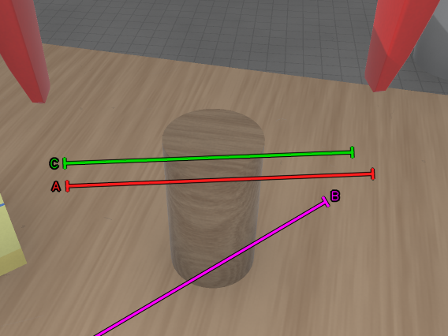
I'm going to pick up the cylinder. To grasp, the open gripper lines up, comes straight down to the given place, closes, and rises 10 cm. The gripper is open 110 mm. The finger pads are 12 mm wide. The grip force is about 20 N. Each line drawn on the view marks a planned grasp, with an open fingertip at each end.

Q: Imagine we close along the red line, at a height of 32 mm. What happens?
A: It's held firmly, and lifts cleanly.
